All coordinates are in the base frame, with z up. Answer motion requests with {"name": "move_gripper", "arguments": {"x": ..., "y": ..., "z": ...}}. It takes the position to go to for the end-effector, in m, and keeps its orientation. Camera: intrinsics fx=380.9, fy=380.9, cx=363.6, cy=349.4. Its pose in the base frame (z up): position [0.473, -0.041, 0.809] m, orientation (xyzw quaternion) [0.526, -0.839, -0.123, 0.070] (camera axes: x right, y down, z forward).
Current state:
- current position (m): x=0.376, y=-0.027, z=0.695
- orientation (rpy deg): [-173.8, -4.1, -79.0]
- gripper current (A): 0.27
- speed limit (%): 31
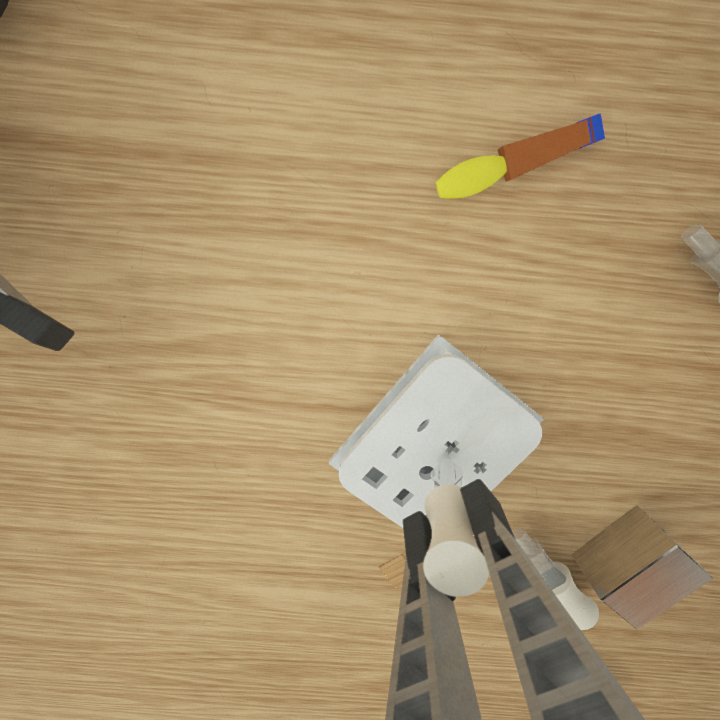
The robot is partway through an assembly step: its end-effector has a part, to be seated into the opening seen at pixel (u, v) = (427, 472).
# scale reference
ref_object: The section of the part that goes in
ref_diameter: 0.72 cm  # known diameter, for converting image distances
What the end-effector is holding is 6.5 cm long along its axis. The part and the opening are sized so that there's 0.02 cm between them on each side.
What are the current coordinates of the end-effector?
x=0.376, y=-0.027, z=0.695
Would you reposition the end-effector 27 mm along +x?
{"name": "move_gripper", "arguments": {"x": 0.403, "y": -0.027, "z": 0.695}}
